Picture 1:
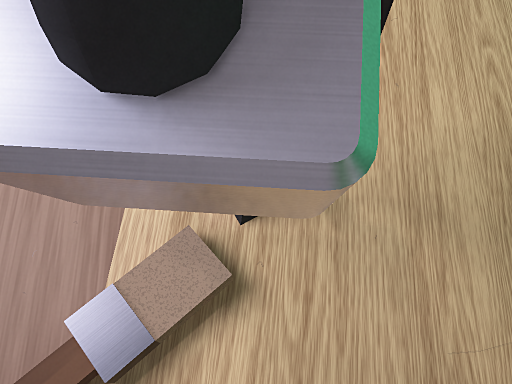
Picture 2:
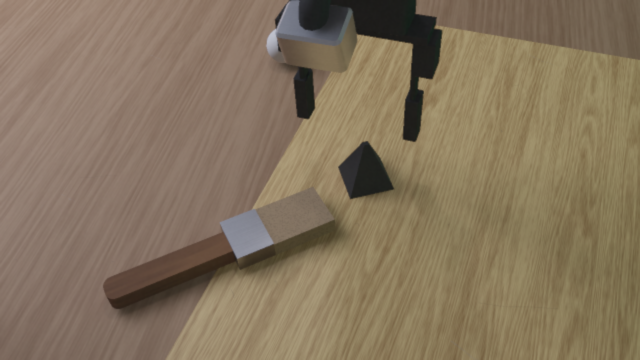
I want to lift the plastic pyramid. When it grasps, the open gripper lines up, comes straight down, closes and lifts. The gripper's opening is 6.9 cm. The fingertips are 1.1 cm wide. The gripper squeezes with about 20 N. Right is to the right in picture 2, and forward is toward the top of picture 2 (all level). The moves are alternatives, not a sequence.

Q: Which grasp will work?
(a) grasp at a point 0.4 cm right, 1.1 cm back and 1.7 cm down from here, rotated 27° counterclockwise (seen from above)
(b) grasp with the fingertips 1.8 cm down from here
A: (a)
